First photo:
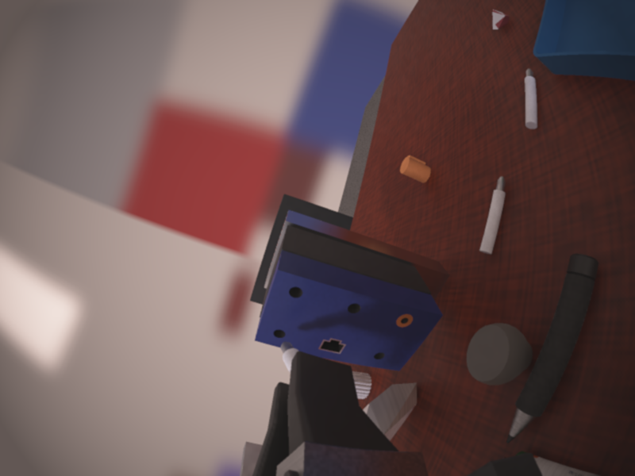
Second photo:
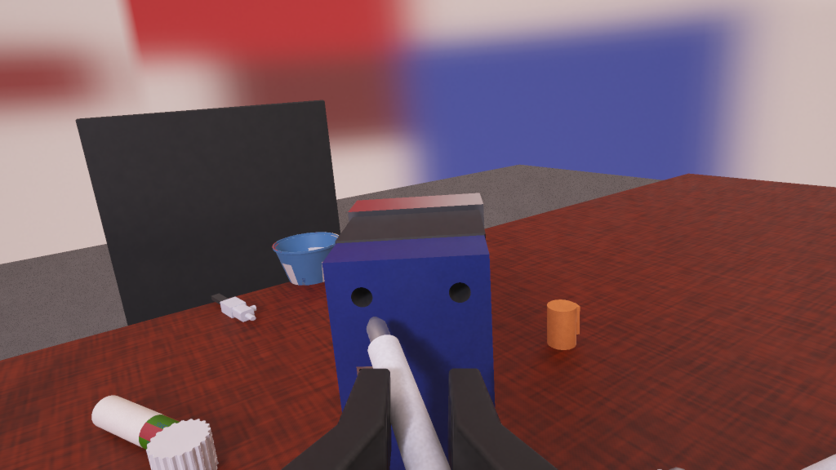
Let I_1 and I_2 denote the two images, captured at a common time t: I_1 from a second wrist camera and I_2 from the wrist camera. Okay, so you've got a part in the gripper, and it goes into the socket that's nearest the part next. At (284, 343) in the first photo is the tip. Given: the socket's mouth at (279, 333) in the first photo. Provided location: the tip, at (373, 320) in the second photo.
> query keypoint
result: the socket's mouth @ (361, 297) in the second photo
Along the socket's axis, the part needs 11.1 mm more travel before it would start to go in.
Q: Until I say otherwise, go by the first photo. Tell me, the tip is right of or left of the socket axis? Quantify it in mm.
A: Right, 3.4 mm

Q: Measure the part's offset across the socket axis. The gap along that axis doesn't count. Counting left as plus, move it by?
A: 3.4 mm

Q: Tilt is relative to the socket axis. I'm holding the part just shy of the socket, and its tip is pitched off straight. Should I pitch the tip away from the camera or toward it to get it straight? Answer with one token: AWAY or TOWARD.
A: TOWARD

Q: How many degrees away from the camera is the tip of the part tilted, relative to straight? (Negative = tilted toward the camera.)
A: 17°

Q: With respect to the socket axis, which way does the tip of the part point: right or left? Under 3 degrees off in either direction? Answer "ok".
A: Left

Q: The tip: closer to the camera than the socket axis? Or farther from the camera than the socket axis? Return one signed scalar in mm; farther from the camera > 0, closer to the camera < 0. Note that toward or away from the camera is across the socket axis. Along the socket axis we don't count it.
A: -4.6

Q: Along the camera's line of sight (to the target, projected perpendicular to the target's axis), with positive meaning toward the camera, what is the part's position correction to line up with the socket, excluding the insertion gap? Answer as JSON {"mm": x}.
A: {"mm": -4.6}
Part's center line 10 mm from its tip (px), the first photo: (290, 354)
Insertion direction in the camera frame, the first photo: [-0.01, -0.41, 0.91]
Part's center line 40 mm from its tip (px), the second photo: (415, 435)
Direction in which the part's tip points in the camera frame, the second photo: [-0.31, -0.49, 0.82]
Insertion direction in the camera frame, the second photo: [0.05, -0.27, 0.96]
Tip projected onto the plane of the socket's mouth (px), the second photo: (378, 304)
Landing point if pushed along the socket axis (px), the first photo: (286, 328)

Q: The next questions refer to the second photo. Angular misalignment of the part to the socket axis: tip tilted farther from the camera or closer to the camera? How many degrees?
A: Closer, 7 degrees

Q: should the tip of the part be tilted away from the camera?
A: yes
